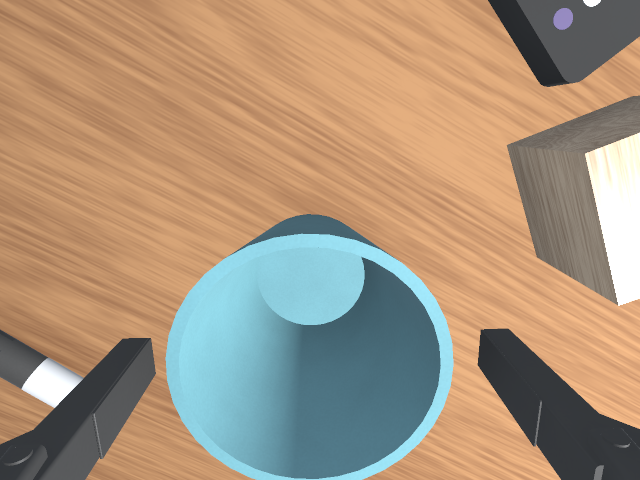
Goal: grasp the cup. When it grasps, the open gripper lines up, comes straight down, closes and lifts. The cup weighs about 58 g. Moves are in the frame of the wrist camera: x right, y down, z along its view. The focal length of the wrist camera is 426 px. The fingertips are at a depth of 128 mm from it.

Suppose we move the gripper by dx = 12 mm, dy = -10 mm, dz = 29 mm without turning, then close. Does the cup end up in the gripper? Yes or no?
No

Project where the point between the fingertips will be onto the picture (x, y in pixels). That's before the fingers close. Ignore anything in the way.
(349, 303)

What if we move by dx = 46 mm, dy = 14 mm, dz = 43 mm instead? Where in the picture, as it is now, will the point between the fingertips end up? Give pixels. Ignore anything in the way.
(432, 358)

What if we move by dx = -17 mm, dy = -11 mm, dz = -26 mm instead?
(246, 332)
